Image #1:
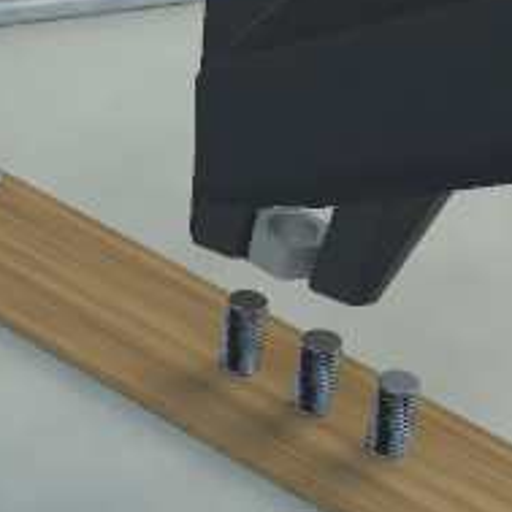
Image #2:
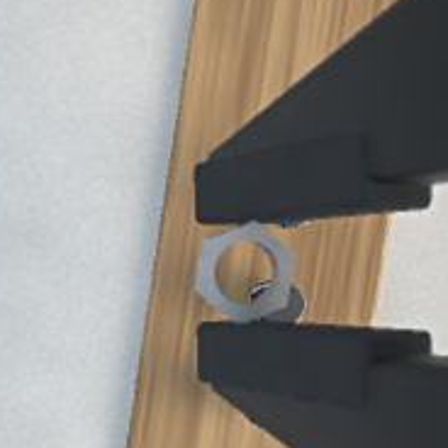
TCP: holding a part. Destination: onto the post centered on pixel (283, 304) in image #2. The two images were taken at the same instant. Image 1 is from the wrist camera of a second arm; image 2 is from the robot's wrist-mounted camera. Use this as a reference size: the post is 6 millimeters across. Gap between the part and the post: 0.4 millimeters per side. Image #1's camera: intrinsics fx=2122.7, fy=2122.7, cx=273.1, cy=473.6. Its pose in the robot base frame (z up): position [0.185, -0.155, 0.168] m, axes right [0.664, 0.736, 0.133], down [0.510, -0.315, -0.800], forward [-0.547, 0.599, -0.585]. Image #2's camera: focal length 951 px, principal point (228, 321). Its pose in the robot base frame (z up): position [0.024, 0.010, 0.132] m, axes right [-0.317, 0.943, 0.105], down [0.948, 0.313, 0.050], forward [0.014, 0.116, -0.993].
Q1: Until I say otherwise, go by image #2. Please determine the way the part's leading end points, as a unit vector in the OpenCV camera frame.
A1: [-0.11, -0.08, 0.99]
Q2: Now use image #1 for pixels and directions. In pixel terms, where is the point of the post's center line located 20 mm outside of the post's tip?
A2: (345, 212)
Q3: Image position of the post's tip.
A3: (322, 339)
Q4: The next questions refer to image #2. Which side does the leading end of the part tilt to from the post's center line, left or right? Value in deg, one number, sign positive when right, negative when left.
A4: 0
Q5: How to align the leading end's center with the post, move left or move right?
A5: right
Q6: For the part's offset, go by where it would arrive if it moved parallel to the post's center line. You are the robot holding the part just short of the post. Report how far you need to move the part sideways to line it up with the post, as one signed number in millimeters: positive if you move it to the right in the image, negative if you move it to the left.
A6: +7.1 mm
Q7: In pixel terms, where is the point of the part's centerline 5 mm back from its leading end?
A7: (246, 273)
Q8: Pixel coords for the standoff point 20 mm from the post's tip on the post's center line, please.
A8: (314, 310)
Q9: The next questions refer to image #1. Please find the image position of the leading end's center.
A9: (286, 260)
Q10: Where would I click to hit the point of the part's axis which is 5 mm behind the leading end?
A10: (292, 228)
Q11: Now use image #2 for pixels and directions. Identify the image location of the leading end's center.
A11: (241, 271)
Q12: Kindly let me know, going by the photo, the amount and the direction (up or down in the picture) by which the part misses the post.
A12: Up, 4.1 mm
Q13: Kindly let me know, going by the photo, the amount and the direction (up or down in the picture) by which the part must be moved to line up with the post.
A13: Down, 4.1 mm
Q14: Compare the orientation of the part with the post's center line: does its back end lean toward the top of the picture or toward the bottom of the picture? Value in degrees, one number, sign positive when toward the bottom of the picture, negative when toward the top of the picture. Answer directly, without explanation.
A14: 2
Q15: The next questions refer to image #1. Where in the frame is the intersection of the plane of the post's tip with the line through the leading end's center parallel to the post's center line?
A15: (271, 350)
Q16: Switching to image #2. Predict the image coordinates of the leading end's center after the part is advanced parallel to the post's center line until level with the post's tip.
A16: (227, 272)
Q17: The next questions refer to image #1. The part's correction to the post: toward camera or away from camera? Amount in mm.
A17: Away from camera, 4.8 mm.
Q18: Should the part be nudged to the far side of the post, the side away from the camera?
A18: Yes
